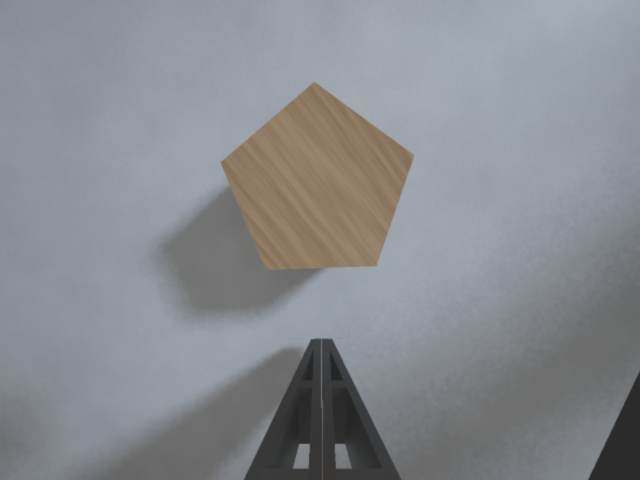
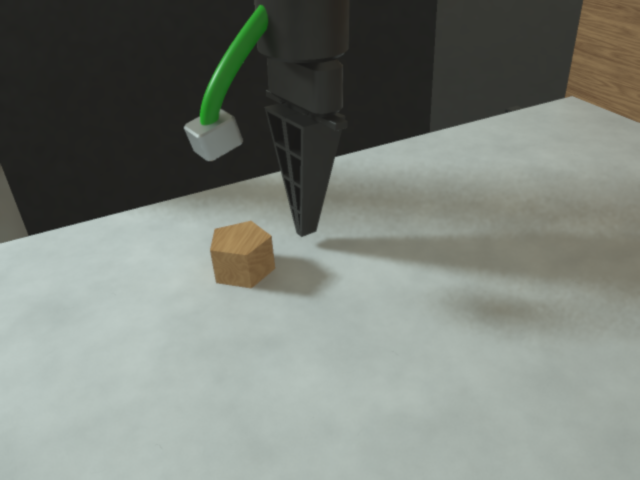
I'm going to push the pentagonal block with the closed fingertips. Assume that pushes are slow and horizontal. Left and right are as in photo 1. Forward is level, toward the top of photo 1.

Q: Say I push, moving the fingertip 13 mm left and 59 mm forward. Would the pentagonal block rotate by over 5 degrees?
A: Yes

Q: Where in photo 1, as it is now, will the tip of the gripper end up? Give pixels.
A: (286, 212)
